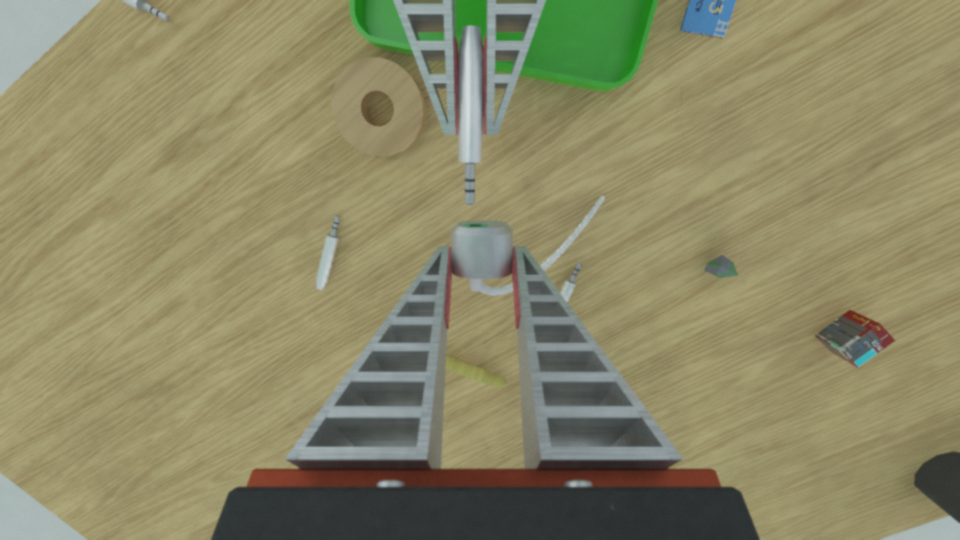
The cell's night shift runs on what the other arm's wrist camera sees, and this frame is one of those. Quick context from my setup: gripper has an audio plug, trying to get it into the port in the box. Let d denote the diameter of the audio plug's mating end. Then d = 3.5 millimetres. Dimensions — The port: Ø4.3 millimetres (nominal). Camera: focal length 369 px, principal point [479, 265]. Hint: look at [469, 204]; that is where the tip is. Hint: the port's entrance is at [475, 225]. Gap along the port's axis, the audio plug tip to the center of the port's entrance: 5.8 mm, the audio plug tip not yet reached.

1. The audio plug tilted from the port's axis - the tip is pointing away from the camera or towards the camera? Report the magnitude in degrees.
0°
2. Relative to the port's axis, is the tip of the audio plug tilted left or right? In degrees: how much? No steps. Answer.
left, 1°
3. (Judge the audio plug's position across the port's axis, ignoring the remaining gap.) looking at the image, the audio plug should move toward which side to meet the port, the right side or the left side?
the right side
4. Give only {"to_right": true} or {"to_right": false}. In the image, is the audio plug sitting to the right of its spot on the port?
{"to_right": false}
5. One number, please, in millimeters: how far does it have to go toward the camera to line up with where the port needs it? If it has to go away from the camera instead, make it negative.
+8.2 mm
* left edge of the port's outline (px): [469, 225]
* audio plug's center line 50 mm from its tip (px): [471, 39]
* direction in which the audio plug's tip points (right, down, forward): [-0.02, 0.96, 0.29]
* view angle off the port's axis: 80°
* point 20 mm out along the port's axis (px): [475, 161]
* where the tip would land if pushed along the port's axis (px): [469, 221]
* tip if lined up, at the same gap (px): [475, 207]
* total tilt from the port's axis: 1°
